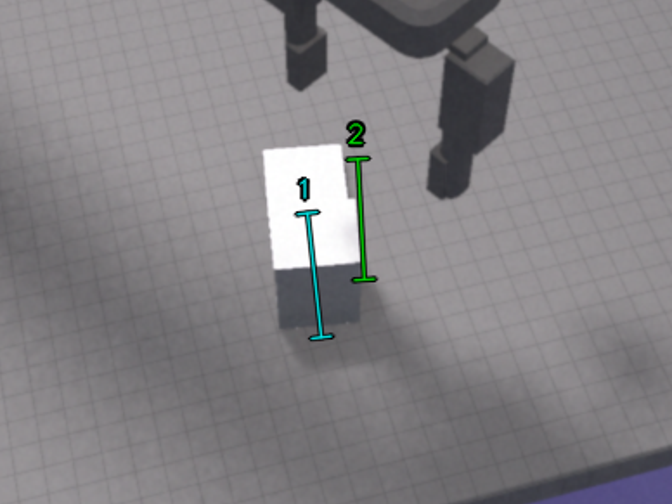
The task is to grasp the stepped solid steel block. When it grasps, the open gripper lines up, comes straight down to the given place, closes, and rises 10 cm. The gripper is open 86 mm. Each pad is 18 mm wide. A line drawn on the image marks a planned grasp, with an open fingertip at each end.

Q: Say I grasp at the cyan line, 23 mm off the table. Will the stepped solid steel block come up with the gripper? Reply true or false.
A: true
